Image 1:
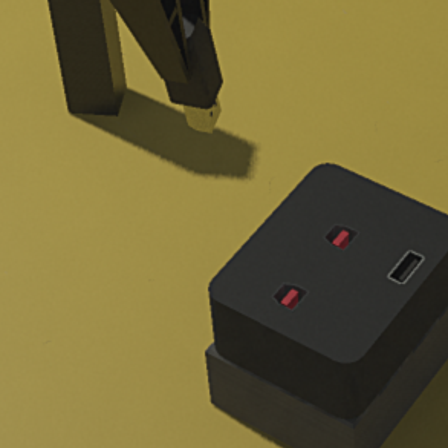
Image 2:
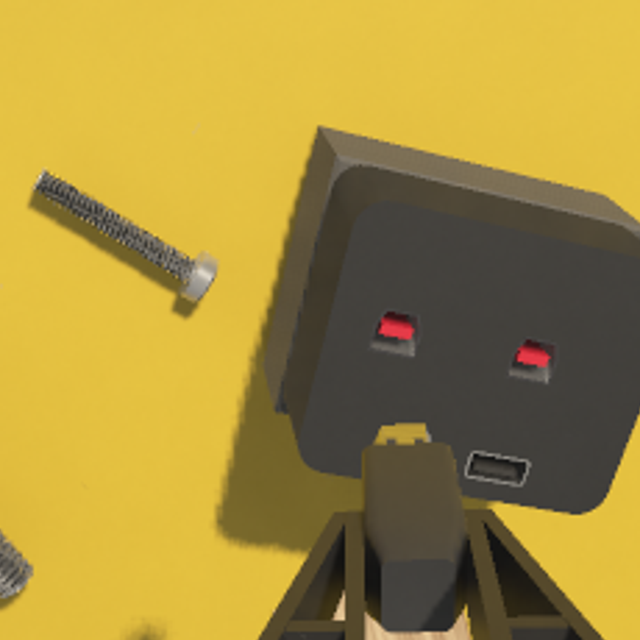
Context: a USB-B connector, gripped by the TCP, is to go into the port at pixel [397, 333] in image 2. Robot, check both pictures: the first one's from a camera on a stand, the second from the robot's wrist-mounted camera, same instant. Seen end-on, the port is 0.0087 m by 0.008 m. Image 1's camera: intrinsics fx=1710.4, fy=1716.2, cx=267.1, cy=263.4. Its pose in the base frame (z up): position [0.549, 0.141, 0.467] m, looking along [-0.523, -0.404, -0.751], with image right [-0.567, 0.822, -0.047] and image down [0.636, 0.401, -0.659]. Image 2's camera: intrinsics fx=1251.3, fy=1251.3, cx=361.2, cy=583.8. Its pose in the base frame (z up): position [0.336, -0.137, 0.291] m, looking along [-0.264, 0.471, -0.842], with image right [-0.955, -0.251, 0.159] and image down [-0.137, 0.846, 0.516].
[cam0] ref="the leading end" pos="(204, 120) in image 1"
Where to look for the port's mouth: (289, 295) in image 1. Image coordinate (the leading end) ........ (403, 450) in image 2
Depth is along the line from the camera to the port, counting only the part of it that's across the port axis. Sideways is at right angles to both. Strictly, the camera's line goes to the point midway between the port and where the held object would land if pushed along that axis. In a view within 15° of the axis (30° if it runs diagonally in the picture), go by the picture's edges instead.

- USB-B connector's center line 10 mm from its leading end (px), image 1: (198, 96)
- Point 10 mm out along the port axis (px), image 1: (288, 274)
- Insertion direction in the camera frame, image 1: [0.05, 0.66, 0.75]
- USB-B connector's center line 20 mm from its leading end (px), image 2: (410, 517)
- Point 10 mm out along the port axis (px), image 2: (406, 351)
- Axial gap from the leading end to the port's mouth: 85 mm
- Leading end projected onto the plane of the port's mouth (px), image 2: (318, 257)
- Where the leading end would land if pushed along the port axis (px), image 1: (224, 319)
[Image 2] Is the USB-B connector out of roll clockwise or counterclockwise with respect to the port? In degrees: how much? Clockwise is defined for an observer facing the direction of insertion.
15° counterclockwise
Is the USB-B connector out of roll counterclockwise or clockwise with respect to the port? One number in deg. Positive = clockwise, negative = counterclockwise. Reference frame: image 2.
-15
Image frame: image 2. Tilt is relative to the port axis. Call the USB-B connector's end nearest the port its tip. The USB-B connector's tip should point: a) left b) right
a
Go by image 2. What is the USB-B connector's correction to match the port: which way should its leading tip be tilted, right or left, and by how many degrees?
Left, 7 degrees
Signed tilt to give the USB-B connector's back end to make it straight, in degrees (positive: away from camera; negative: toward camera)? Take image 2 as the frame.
+6°
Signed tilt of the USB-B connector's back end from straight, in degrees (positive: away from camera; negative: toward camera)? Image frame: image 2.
-6°
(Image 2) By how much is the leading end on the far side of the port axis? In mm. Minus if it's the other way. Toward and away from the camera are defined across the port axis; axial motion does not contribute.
-21
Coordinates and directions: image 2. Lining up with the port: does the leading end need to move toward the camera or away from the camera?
Away
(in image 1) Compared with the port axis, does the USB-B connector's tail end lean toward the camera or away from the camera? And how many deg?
7° toward
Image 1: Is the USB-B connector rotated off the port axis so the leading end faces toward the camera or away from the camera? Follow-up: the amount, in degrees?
7° away
